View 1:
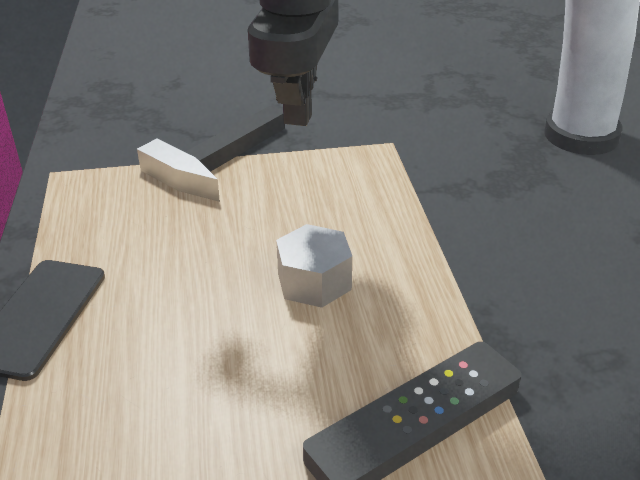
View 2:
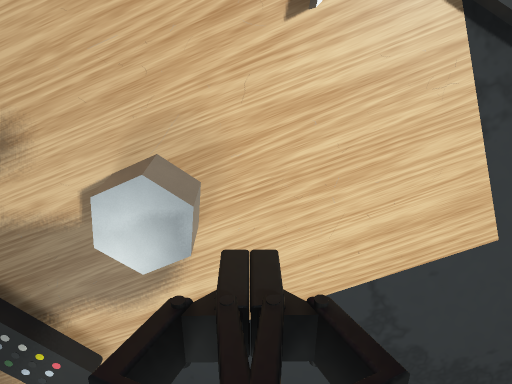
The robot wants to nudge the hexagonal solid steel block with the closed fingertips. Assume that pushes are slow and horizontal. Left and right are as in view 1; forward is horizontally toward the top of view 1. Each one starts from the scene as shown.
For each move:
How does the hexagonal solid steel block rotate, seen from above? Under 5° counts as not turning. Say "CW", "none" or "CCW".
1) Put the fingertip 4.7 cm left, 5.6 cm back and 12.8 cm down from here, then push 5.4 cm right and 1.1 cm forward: CW
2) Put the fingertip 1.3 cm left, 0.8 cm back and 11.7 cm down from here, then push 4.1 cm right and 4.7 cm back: CW
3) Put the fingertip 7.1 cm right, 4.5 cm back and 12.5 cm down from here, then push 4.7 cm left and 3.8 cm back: CW
